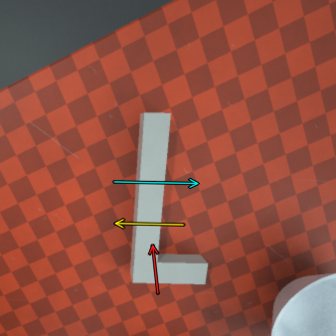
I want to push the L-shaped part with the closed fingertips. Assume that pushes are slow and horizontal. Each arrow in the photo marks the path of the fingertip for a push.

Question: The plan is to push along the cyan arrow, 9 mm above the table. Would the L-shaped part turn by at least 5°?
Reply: Yes
